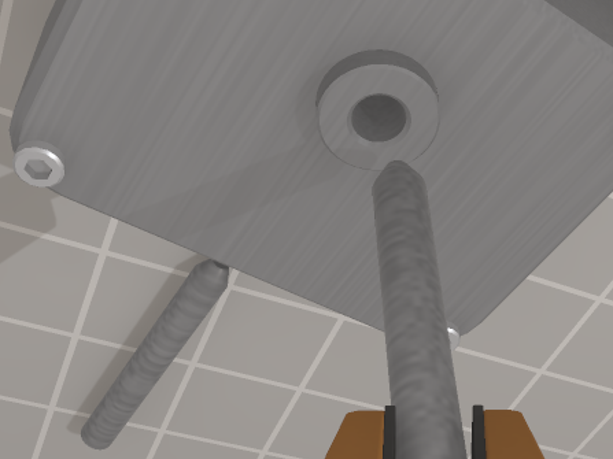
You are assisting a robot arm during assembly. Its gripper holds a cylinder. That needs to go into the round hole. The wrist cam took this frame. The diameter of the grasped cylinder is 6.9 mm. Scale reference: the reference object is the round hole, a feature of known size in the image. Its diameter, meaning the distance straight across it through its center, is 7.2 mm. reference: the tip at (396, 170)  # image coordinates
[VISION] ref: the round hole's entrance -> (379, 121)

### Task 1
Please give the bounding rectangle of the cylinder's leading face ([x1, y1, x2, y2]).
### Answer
[384, 160, 409, 180]
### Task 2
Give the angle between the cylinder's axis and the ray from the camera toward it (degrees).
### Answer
37 degrees
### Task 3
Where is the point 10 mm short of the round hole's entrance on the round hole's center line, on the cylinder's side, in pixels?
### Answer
(383, 167)
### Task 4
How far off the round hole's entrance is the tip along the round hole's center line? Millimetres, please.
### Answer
4.9 mm
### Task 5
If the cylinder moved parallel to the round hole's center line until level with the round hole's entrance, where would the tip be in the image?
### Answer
(394, 148)
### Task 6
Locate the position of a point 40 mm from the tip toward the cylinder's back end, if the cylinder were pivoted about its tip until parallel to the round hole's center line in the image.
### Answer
(425, 405)
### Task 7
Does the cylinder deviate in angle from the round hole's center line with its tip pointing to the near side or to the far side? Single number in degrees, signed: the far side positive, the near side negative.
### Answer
0
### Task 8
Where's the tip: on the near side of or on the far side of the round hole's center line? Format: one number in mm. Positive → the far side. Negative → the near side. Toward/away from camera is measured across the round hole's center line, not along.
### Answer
4.5
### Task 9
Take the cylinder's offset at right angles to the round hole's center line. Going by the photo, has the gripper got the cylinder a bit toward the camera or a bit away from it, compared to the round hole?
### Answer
A bit away from the camera, 4.5 mm.
